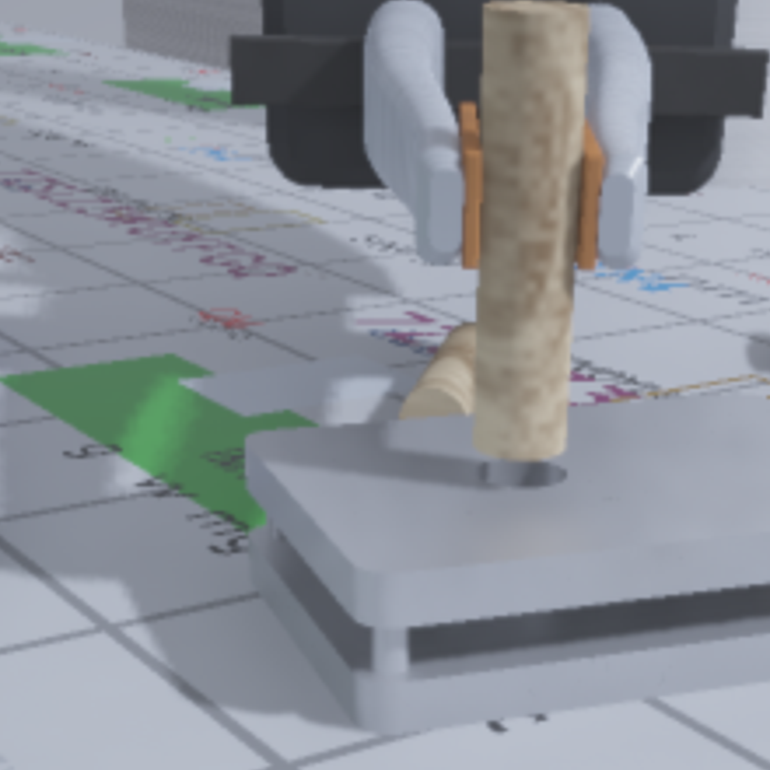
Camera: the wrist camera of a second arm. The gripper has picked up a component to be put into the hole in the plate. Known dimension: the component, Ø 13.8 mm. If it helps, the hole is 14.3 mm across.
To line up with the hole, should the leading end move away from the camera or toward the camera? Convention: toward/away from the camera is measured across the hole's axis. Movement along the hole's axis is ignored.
Away

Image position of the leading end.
(519, 445)

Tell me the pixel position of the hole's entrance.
(520, 472)

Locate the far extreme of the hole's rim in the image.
(521, 458)

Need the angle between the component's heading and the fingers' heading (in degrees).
90

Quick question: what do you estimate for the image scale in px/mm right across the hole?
6.6

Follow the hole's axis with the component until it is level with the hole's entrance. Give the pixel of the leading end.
(517, 479)

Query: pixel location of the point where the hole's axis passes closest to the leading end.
(522, 438)
